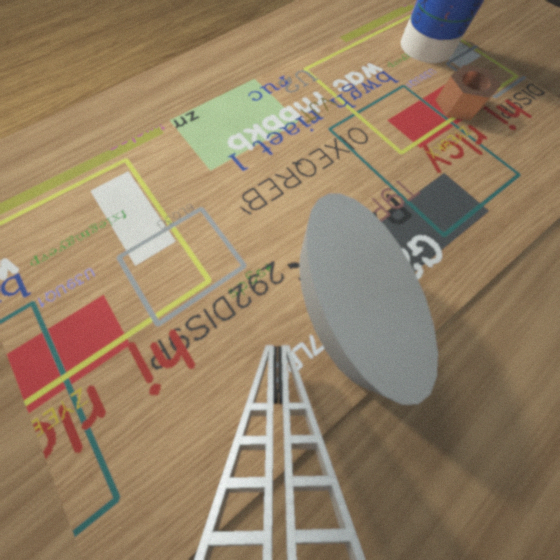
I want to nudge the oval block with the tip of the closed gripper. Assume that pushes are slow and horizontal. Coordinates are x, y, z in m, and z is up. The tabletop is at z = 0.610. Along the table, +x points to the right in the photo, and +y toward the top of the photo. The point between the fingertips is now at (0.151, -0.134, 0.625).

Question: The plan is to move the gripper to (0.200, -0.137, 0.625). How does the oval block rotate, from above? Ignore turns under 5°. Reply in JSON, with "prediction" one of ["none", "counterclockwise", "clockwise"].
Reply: {"prediction": "counterclockwise"}

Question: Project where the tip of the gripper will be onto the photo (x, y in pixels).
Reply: (377, 355)

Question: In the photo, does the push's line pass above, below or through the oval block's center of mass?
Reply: Below it
